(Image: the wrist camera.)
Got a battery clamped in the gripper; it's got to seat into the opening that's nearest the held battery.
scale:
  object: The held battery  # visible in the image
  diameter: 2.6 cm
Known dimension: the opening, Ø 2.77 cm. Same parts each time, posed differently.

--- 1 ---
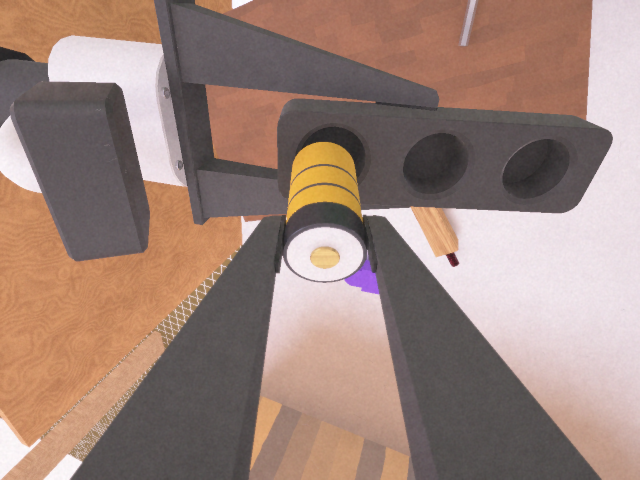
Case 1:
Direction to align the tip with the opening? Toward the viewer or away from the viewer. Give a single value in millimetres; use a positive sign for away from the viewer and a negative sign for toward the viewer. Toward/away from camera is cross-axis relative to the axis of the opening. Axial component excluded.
-2.8
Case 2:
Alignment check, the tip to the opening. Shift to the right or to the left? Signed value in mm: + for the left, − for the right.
-4.2
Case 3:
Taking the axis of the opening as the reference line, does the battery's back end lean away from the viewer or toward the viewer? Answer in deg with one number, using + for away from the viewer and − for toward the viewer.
7.7
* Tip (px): (323, 170)
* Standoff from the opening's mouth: 1.7 mm

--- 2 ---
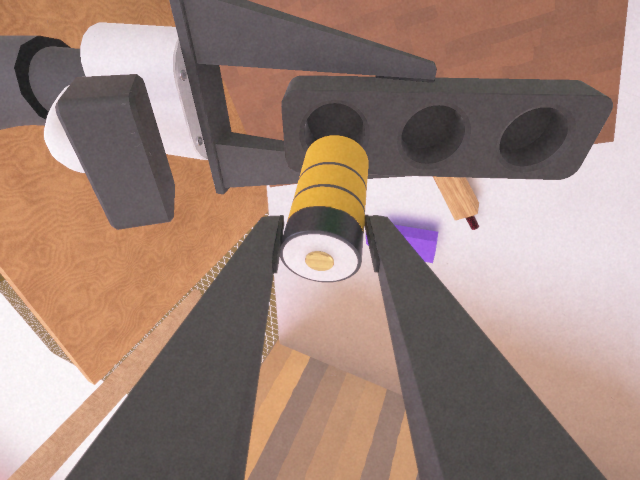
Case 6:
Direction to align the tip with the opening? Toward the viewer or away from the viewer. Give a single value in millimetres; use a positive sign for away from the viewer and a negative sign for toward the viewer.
-2.4
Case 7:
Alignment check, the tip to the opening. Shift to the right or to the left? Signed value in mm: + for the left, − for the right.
1.6
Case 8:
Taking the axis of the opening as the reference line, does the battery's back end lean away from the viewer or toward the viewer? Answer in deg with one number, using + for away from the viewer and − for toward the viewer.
7.7
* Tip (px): (336, 163)
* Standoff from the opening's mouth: 20.2 mm

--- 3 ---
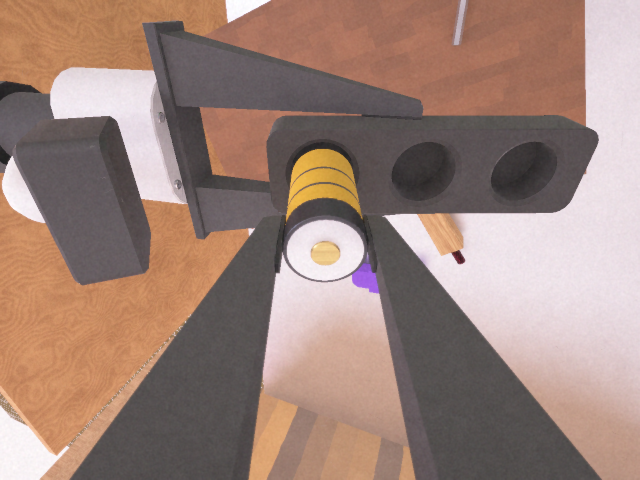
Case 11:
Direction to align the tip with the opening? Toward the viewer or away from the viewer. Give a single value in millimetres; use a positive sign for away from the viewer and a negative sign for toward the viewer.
0.0
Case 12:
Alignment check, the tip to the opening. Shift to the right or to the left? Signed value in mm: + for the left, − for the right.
0.0
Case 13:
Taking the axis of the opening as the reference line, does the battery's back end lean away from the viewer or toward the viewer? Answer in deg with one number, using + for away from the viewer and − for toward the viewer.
1.7
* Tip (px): (322, 177)
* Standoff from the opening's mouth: 2.6 mm

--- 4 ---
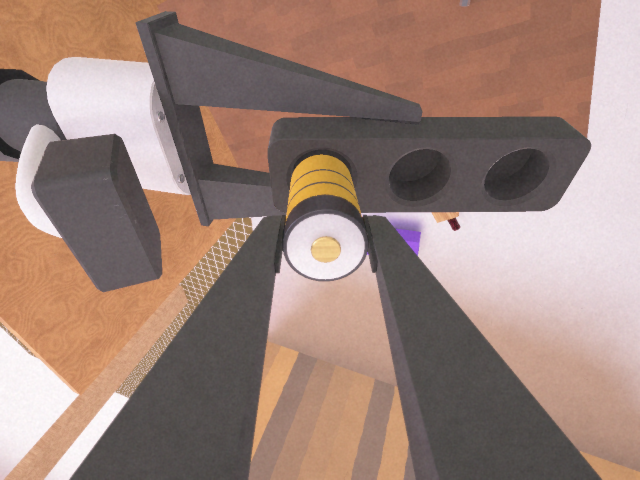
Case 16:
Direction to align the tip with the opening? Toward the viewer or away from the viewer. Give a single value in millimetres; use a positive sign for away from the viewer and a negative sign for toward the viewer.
2.0
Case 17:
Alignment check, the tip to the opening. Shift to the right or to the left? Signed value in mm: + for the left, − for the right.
-0.3
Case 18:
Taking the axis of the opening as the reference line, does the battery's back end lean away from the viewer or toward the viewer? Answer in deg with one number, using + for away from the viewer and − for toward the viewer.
-12.3
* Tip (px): (321, 184)
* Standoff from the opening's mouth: 6.3 mm
